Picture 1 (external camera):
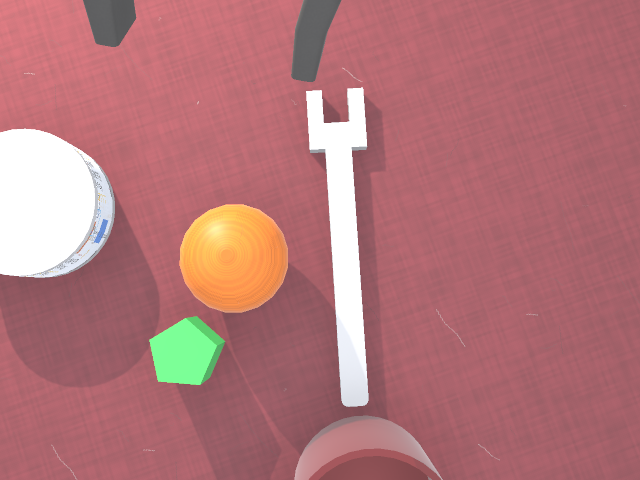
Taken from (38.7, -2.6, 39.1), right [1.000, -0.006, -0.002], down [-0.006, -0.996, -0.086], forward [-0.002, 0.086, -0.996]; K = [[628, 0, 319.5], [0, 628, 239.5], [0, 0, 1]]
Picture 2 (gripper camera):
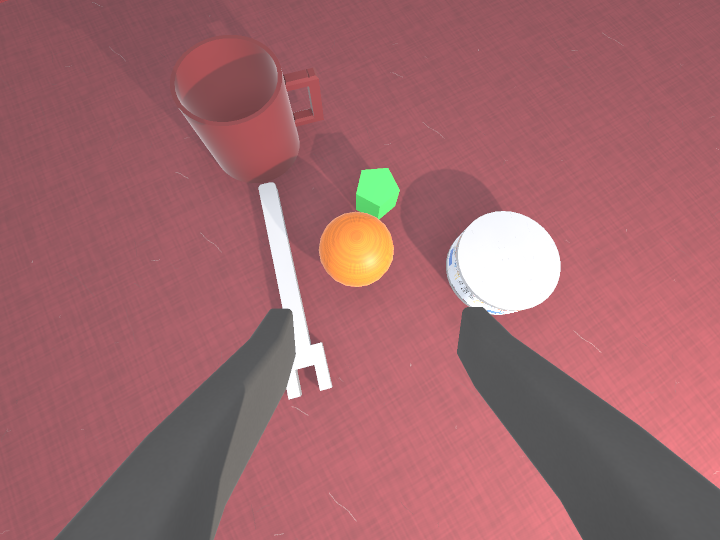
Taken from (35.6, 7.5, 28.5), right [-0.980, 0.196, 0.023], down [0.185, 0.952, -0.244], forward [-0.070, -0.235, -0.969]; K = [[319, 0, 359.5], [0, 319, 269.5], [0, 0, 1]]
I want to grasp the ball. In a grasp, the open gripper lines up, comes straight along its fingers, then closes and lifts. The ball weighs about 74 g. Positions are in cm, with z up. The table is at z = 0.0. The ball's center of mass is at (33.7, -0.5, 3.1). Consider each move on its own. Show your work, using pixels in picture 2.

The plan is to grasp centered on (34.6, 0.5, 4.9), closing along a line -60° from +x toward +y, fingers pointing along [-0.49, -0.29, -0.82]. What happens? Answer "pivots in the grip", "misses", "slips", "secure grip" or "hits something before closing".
Open fingertips: (320, 225) and (377, 287)
Their height above the table: 4.9 cm
Way in: clear.
The fingers overlap it by 0.9 cm from their tips.
They meet a corner or a slope.
That's too steep for friction to hold.
Answer: slips

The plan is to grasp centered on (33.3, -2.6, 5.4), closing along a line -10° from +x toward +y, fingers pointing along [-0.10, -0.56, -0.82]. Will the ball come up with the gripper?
Open fingertips: (313, 214) and (398, 214)
Their height above the table: 5.4 cm
Way in: clear.
The fingers overlap it by 1.8 cm from their tips.
They meet a corner or a slope.
That's too steep for friction to hold.
Answer: No

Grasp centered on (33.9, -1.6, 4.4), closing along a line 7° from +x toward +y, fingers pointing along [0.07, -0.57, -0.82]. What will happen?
Open fingertips: (311, 243) and (390, 220)
Their height above the table: 4.4 cm
Way in: clear.
The fingers overlap it by 2.6 cm from their tips.
Width at the pads: 5.8 cm
Once gripped, the pads press on it about 15° from head-on.
Weight: about 74 g
Center of mass: (356, 249)
The pads can hold that.
Answer: It's held firmly, and lifts cleanly.
